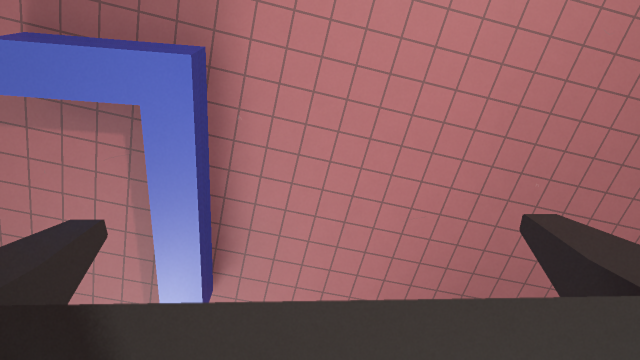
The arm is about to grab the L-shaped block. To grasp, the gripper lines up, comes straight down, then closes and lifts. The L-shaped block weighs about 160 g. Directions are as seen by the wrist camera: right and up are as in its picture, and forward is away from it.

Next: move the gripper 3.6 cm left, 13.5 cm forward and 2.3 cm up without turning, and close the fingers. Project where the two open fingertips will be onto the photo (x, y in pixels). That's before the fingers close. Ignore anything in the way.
(163, 159) and (343, 157)

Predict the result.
A finger hits the L-shaped block on the way in.

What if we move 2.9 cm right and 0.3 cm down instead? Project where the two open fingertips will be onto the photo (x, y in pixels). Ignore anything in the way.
(225, 239) and (638, 234)

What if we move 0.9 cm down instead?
(106, 262) and (520, 257)
